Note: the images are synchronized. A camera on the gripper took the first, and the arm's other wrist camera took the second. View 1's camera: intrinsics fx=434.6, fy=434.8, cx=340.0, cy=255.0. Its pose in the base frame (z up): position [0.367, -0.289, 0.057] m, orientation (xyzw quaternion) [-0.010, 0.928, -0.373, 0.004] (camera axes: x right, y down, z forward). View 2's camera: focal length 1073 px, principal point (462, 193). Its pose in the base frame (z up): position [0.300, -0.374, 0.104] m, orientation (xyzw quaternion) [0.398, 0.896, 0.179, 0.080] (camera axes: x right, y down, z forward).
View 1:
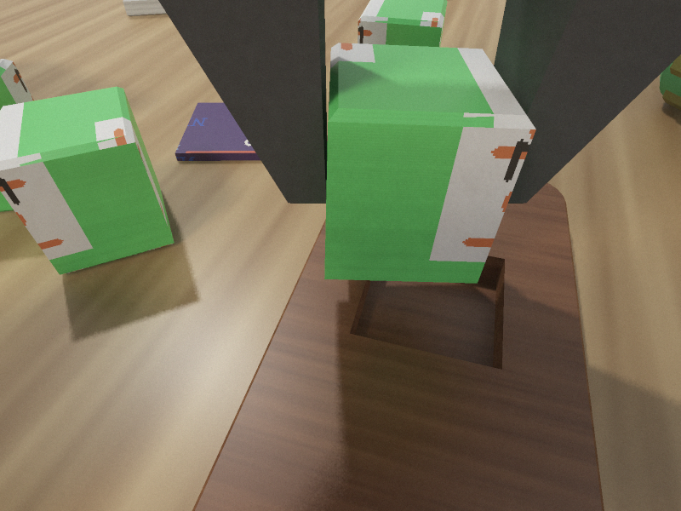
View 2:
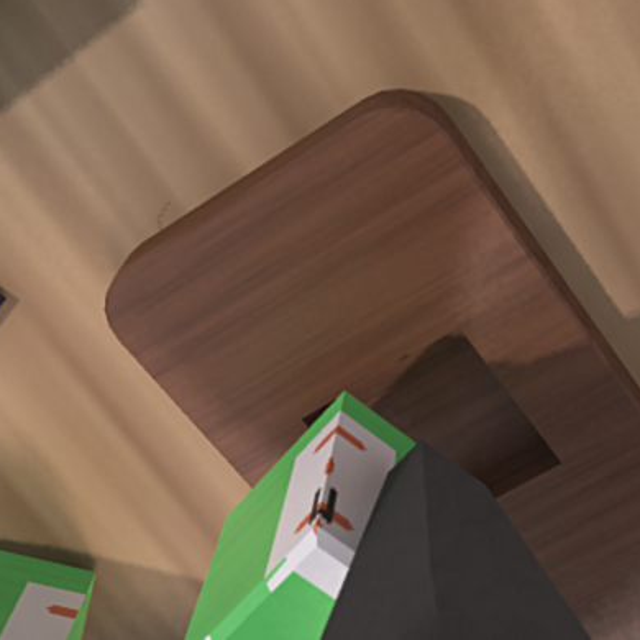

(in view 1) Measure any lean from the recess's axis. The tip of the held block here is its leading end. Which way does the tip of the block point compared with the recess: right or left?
Left

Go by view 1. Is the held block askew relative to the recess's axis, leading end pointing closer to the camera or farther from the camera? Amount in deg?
Closer, 3°

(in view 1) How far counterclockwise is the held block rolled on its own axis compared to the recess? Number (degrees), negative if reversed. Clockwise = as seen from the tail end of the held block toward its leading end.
16

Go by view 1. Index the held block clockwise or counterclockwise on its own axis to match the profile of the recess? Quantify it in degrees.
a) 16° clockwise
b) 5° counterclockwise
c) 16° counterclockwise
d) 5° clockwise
a

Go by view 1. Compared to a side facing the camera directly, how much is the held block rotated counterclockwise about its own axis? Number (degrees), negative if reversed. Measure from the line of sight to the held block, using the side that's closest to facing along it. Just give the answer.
11

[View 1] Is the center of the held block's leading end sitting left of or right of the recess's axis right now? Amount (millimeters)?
Left, 7.1 mm

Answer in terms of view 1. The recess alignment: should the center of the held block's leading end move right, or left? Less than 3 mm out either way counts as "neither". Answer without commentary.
Right

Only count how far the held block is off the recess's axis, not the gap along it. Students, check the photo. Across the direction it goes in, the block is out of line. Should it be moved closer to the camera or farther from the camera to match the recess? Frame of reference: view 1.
Closer

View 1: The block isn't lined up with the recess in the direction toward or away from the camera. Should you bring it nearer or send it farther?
Nearer
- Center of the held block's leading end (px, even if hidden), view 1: (393, 235)
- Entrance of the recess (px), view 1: (433, 293)
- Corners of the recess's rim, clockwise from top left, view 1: (380, 235), (504, 258), (502, 369), (349, 333)
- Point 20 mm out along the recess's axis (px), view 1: (459, 185)
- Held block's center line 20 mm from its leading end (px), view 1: (415, 101)
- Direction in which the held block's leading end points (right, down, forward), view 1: [-0.04, 0.72, 0.69]
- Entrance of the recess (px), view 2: (432, 441)
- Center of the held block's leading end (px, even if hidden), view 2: (360, 502)
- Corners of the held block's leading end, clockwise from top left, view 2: (347, 397), (480, 495), (372, 601), (241, 510)
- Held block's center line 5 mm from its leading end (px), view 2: (355, 533)
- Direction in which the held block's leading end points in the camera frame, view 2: [0.00, -0.33, 0.94]
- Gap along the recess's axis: 7.9 mm
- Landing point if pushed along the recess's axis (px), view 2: (366, 456)
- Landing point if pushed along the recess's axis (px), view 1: (389, 272)
